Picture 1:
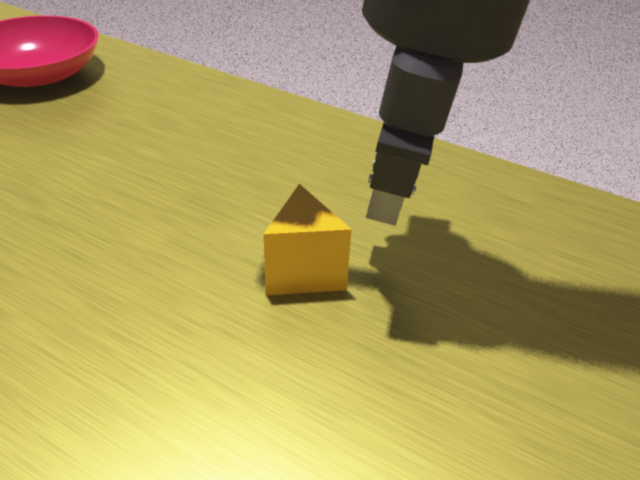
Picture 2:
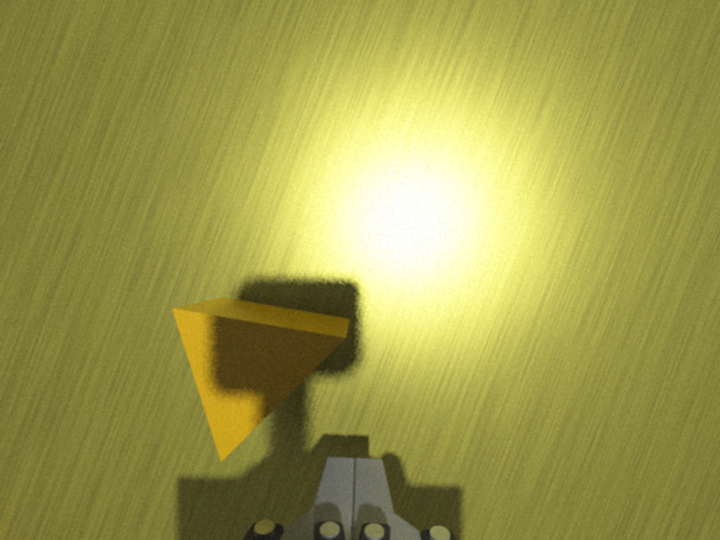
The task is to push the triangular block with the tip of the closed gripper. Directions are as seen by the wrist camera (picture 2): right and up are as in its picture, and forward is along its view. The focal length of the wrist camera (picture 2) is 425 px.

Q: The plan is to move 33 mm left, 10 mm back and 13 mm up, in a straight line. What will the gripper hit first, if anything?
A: The triangular block

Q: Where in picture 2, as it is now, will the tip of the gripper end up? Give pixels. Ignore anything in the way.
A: (237, 454)

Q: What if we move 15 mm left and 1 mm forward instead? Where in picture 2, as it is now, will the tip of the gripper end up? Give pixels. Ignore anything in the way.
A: (304, 482)

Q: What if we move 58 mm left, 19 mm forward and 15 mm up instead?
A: (191, 414)

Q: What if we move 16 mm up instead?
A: (353, 432)
